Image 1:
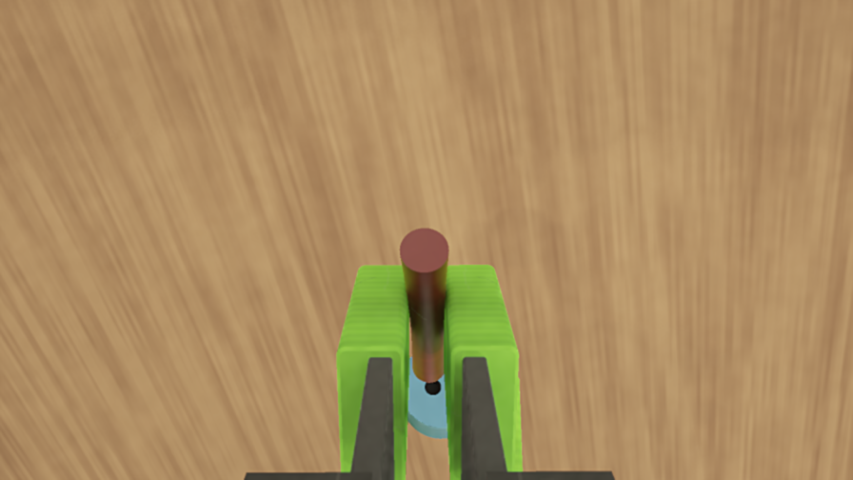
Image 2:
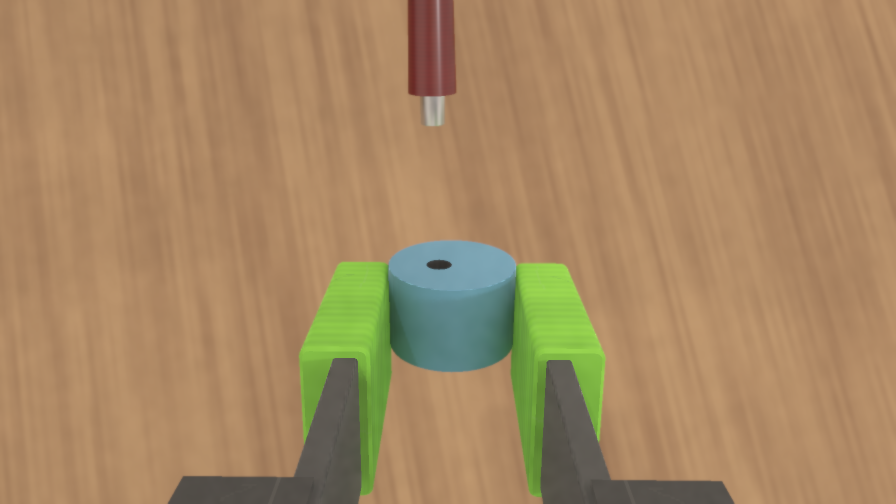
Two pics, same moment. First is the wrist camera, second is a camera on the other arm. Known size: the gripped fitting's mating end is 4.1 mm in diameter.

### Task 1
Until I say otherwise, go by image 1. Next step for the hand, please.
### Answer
Shift the gripped fitting 1.1 mm to the right and 3.2 mm toward the top of the picture. Then guide it straight in.
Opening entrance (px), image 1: (433, 387)
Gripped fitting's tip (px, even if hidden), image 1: (429, 372)
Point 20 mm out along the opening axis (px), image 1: (433, 367)
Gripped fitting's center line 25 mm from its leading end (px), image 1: (427, 337)
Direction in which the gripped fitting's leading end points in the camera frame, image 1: [0.02, 0.45, 0.89]
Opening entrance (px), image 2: (439, 264)
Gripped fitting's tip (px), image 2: (432, 123)
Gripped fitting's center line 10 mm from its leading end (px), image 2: (431, 62)
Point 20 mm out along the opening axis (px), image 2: (439, 158)
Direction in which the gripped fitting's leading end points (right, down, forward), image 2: [0.01, 0.93, 0.36]
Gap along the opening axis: 26.8 mm
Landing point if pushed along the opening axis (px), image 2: (432, 271)
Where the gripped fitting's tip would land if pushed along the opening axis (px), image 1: (428, 398)

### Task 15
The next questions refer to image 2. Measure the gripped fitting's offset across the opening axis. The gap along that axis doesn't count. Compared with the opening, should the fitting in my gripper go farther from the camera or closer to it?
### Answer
It should go farther from the camera.
